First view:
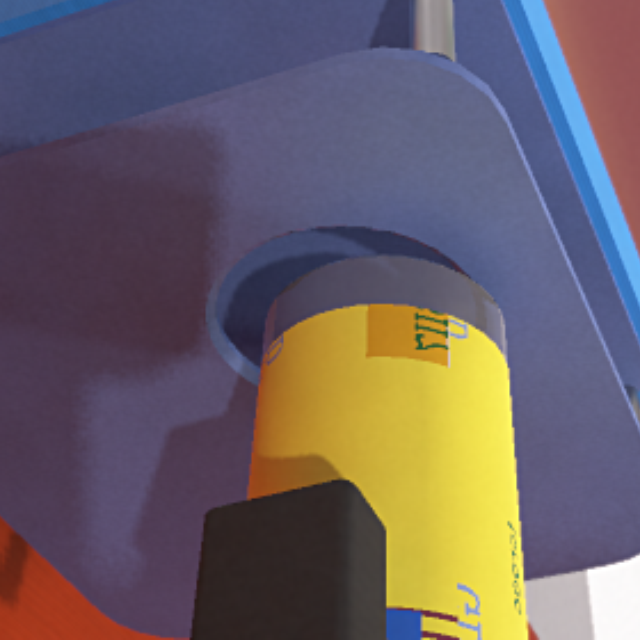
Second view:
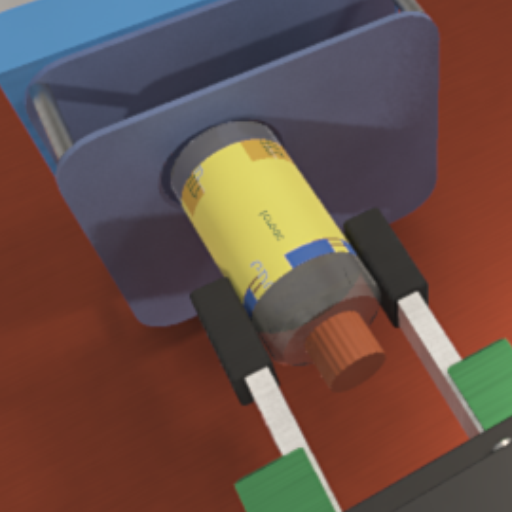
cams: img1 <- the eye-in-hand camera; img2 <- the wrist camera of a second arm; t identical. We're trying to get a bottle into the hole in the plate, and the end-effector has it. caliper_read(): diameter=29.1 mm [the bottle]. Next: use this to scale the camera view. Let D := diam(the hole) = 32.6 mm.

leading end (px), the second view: [220, 157]
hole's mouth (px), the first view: [346, 324]
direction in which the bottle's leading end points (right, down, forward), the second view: [-0.55, -0.71, 0.43]
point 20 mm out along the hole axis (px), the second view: [253, 222]

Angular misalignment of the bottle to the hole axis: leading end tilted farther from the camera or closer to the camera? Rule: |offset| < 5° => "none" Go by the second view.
none
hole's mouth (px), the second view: [223, 167]
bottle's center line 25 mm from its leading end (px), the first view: [382, 508]
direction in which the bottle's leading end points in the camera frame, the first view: [0.02, -0.68, 0.73]
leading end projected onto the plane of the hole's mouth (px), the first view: [385, 314]
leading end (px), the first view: [385, 320]
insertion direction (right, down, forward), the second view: [-0.51, -0.73, 0.46]
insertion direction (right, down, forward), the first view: [0.02, -0.64, 0.77]

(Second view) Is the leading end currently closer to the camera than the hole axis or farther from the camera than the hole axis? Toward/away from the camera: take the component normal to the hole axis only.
closer

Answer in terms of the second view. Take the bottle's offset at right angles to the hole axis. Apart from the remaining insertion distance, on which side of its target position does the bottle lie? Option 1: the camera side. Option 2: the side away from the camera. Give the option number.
1

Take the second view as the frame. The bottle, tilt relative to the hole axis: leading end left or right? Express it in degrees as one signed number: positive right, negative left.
-3

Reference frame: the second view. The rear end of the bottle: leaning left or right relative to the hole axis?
right
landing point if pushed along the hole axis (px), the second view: [219, 155]

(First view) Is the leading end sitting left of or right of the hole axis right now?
right
